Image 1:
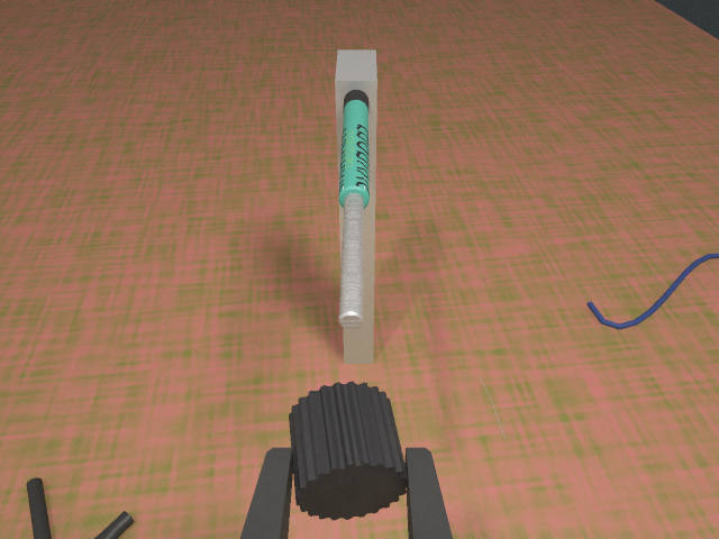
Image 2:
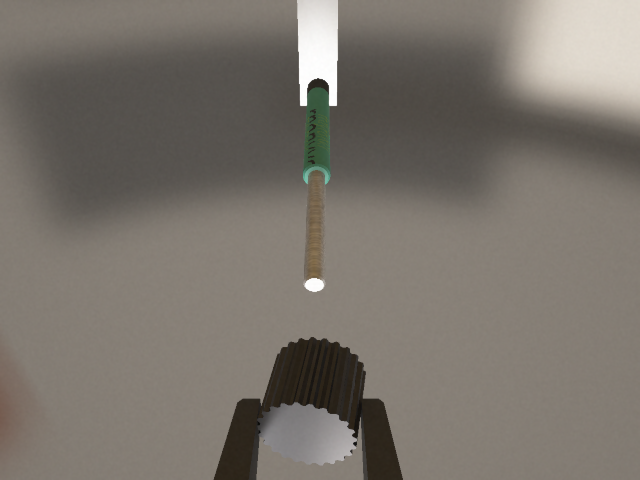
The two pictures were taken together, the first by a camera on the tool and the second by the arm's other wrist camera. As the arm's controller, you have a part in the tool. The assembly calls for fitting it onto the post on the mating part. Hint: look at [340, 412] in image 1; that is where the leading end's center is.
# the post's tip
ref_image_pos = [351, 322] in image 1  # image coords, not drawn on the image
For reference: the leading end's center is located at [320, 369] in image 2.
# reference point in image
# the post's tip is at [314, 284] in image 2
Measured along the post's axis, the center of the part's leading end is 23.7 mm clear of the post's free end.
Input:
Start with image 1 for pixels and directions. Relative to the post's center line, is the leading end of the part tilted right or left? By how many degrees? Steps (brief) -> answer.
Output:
Leading end at [340, 412]
10 mm back along its center line: [348, 463]
If it were straight, that would be at [338, 462]
The difference has a component of 9.8 px right
At about 6.01 px/mm, that's 9.8 / 6.01 = 1.6 mm
Its rear end leans asin(1.6 / 10) = 9° that way, so its leading end points left
Answer: Left, 9°
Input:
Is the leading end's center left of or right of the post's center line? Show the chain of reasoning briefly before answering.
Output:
Leading end at [340, 412], post at [351, 322]
Gap along the axis ≈ 23.7 mm
Pushed straight on, it lands at [343, 320]
Its miss has a component of 7.4 px left
Scale that way ≈ 4.79 px/mm
Offset = 7.4 / 4.79 = 1.5 mm
Answer: Left
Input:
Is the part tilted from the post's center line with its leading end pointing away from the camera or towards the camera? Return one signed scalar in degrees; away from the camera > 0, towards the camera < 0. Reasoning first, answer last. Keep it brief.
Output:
If it were straight, the part would be seen about 53° from end-on
It's seen about 57° from end-on
Its rear end leans 57 - 53 = 4° away from the camera, so its leading end points towards the camera
Answer: -4
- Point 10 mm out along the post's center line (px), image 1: [350, 357]
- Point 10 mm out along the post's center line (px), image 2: [313, 316]
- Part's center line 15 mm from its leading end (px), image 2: [306, 433]
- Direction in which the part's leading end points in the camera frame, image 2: [0.16, -0.59, 0.79]
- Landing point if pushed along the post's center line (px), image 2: [320, 286]
